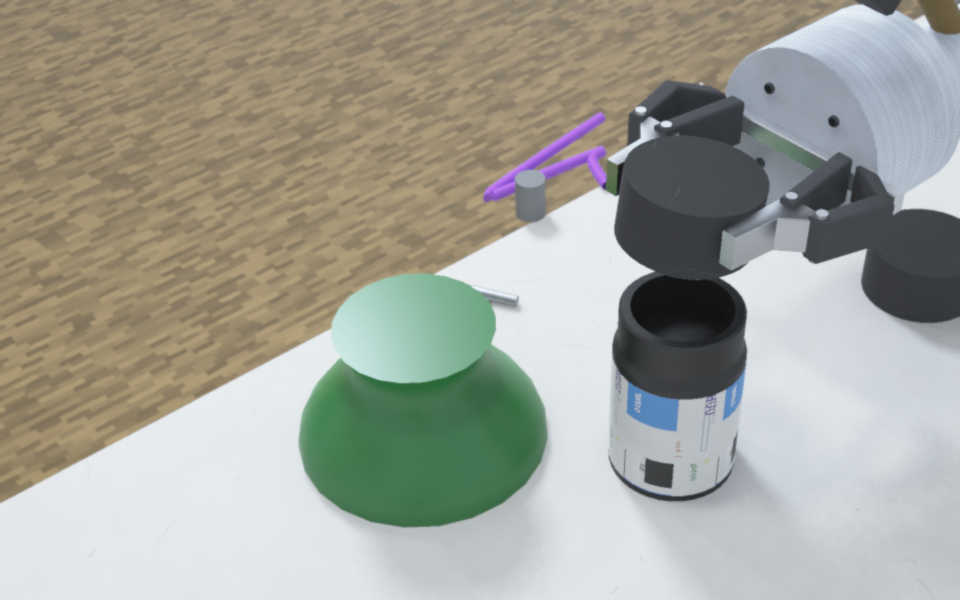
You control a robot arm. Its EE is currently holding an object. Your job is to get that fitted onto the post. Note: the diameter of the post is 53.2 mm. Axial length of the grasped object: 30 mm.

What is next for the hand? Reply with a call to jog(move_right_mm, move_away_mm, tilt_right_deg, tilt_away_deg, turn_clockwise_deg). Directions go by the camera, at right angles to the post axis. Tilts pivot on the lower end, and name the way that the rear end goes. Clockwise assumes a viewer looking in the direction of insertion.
jog(1.7, -6.6, -6, -2, 0)
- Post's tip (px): (682, 306)
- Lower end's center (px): (683, 236)
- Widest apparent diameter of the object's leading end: 142 px
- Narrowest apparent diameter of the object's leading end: 81 px
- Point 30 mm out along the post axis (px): (687, 249)
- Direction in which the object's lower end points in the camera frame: [-0.07, 0.78, 0.63]
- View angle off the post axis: 50 deg
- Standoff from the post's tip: 31.6 mm
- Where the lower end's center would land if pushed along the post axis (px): (679, 296)
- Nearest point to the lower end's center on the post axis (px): (687, 246)
